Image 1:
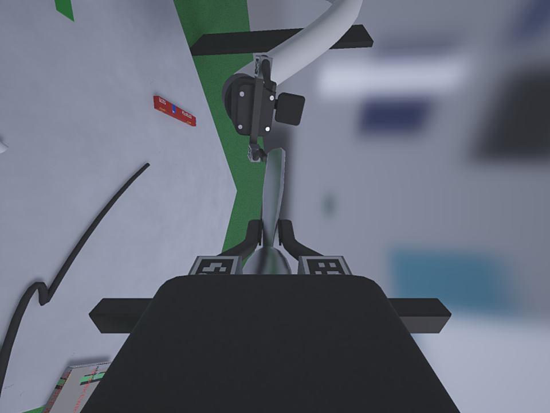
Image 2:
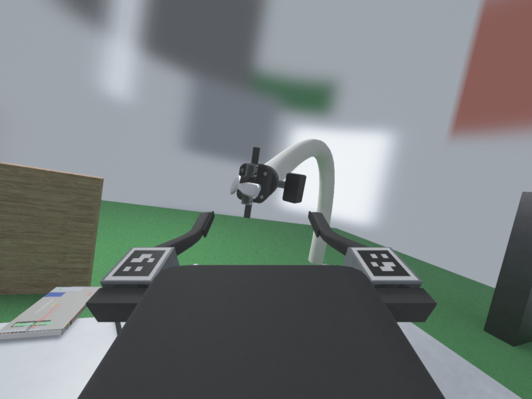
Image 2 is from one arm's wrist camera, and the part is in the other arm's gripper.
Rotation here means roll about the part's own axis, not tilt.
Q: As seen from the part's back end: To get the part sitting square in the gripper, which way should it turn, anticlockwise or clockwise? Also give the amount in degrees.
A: 17.3° clockwise

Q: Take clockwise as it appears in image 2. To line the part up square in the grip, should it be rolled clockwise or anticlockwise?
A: anticlockwise
